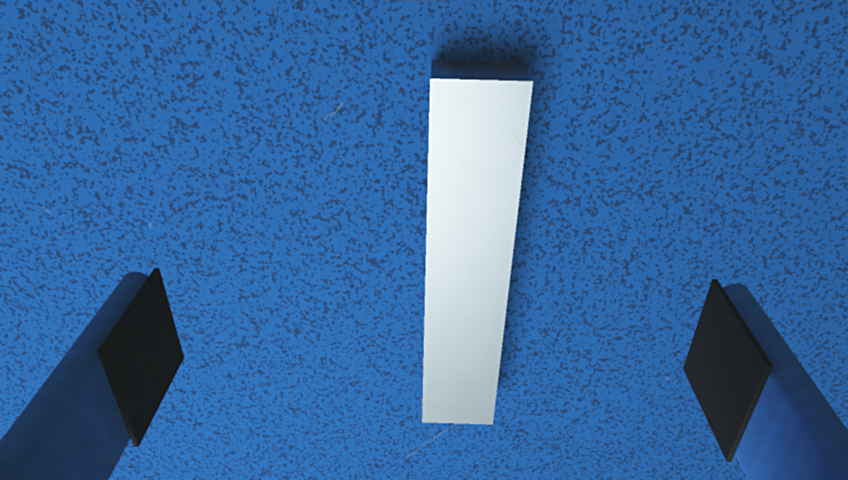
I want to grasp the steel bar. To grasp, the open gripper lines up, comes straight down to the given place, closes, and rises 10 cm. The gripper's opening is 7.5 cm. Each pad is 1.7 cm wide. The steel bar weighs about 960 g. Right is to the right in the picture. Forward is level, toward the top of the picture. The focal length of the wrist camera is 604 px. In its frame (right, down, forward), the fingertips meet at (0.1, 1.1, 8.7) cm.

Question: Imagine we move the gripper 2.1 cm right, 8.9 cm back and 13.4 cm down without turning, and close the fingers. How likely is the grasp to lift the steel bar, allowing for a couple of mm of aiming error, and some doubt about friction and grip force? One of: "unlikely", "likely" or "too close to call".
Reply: likely

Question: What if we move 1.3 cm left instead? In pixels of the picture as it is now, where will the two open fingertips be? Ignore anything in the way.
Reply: (82, 313) and (602, 324)

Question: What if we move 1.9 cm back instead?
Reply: (199, 405) and (667, 416)
